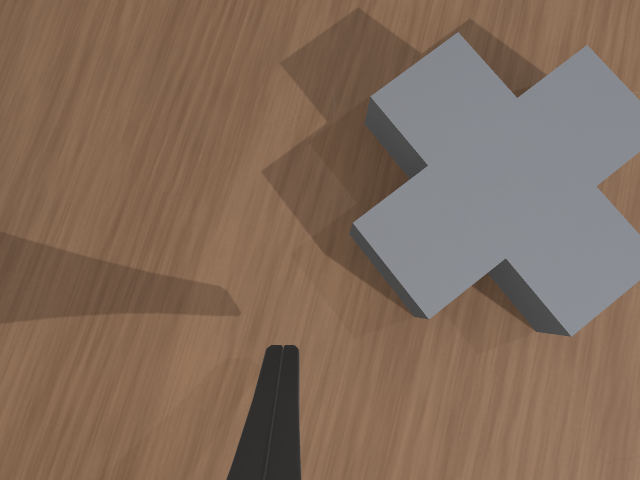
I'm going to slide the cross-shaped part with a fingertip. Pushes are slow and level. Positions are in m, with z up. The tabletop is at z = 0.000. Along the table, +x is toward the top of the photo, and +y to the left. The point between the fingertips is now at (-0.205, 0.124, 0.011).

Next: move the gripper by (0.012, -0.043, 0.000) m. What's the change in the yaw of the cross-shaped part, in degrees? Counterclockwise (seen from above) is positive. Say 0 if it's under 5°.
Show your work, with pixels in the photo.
The push goes from (283, 351) to (467, 298).
In the photo, it goes mostly right.
The center of mass is at (498, 185). Projected to the push's height, it's at (503, 181).
The push's line passes below the center of mass.
Pushing right, below the center of mass, turns it counterclockwise.
Answer: 14

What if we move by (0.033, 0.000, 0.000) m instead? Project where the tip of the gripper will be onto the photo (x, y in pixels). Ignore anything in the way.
(285, 212)

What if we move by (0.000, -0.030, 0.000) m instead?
(413, 352)

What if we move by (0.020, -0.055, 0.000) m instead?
(515, 265)
